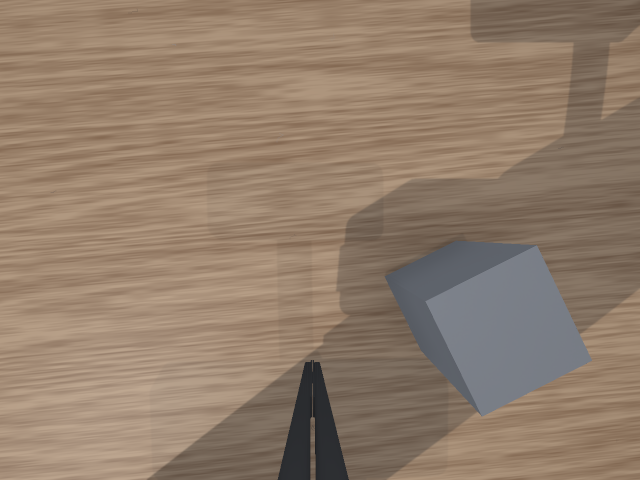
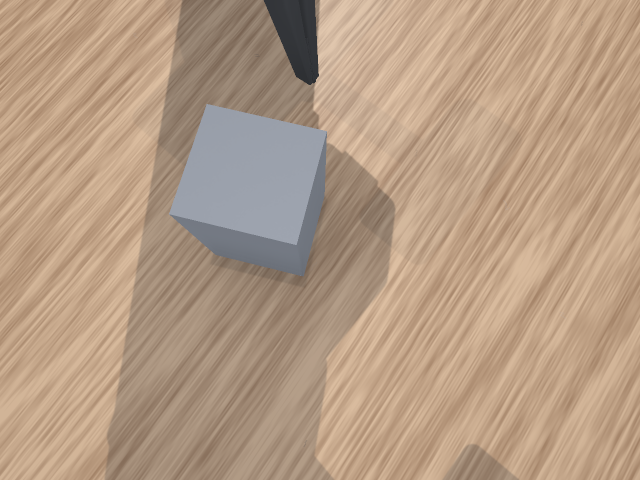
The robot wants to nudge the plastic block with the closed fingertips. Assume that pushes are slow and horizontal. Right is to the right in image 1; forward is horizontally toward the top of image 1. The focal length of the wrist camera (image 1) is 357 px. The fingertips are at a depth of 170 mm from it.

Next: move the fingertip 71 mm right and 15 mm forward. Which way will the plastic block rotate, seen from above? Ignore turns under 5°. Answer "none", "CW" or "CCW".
CCW

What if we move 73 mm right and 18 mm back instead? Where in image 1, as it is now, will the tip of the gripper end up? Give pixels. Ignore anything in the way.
(463, 405)
